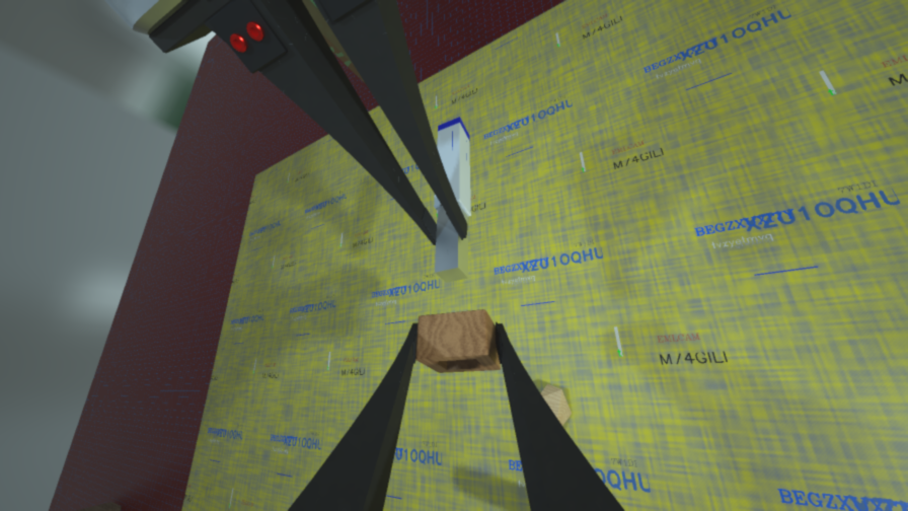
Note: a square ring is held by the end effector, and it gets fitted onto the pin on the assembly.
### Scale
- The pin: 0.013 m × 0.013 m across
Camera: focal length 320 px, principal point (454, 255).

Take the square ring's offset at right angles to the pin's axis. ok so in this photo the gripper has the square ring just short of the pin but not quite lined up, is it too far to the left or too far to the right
too far to the right
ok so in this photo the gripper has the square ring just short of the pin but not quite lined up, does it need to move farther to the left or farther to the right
farther to the left
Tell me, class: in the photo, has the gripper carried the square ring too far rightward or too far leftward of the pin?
It has carried it too far rightward.
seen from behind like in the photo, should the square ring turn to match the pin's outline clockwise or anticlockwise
anticlockwise
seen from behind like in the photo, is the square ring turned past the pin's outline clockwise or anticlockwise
clockwise
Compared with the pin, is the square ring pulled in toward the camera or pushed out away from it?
Pushed out
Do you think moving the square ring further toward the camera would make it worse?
No
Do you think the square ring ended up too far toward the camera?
No
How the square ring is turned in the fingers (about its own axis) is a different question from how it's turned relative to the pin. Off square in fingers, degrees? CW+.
-17°
